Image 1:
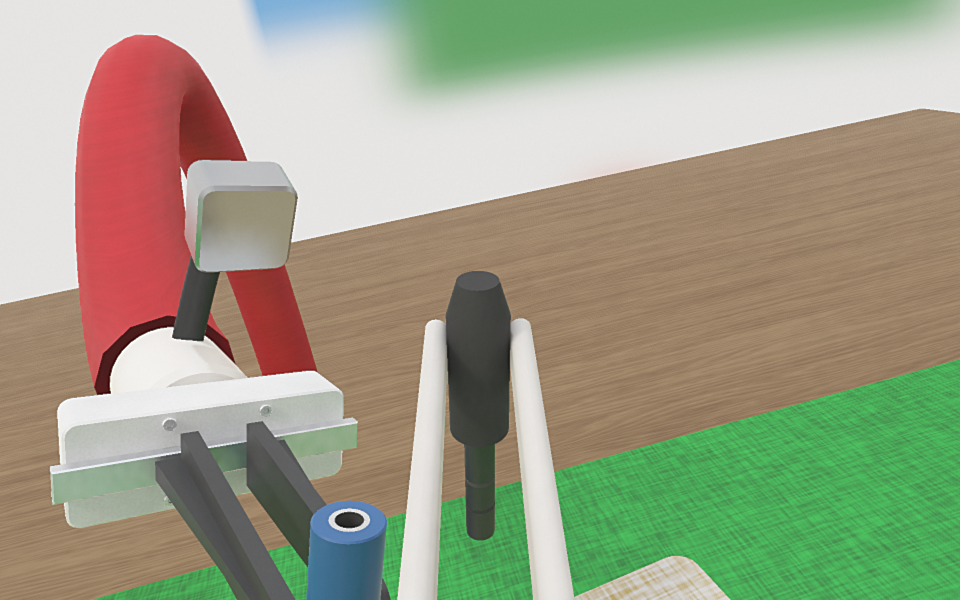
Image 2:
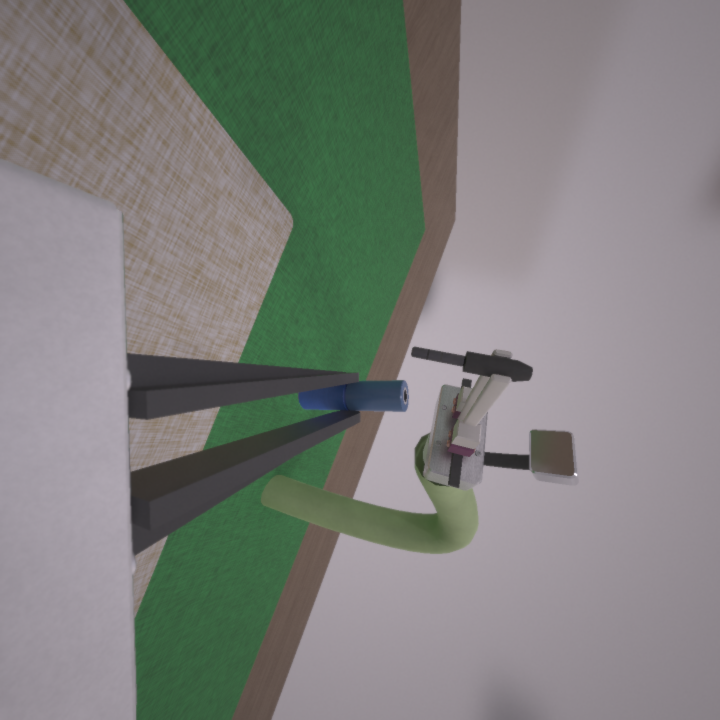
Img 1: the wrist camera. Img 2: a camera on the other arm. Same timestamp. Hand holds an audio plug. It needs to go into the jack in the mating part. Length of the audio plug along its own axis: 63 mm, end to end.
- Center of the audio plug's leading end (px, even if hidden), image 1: x=480, y=532
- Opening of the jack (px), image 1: x=349, y=520
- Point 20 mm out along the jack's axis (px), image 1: x=355, y=438
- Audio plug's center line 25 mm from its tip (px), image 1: x=479, y=446
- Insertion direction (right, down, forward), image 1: [-0.11, 0.96, 0.24]
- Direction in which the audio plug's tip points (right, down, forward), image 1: [0.01, 0.87, 0.48]
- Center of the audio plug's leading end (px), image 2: x=411, y=351
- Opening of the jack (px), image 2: x=405, y=395
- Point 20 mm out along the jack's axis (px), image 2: x=444, y=396
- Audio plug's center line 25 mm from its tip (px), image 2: x=455, y=359
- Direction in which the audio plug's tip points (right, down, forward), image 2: [-0.95, -0.20, 0.23]
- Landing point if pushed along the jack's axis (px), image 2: x=410, y=351
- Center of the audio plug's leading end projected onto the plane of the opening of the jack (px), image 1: x=480, y=535
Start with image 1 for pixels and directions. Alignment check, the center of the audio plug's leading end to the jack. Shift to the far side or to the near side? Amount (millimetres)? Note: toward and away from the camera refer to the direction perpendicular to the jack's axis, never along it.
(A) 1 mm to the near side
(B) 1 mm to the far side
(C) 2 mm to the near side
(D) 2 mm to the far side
D
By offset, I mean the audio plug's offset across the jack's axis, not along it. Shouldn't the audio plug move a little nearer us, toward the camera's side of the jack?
No
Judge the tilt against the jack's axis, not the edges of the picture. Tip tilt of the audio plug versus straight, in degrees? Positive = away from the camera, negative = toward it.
+15°
